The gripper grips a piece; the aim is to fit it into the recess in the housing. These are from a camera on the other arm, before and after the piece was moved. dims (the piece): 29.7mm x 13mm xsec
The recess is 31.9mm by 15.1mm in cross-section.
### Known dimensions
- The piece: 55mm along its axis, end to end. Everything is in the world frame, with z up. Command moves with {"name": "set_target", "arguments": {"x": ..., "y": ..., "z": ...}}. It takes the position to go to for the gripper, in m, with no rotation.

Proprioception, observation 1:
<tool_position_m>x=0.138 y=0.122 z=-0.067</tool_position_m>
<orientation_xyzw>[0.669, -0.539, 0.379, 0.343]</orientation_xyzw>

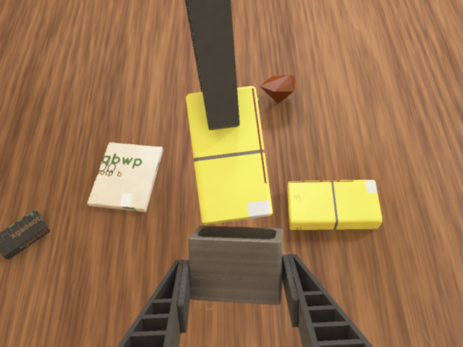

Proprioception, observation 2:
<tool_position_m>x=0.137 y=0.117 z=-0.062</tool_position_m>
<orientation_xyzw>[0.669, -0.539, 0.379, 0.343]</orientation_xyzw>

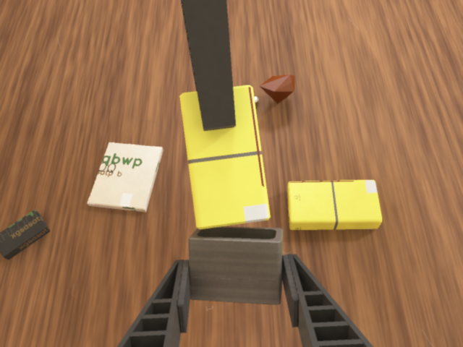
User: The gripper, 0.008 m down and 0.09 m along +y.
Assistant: {"name": "set_target", "arguments": {"x": 0.137, "y": 0.207, "z": -0.070}}
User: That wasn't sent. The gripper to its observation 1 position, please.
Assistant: {"name": "set_target", "arguments": {"x": 0.138, "y": 0.122, "z": -0.067}}
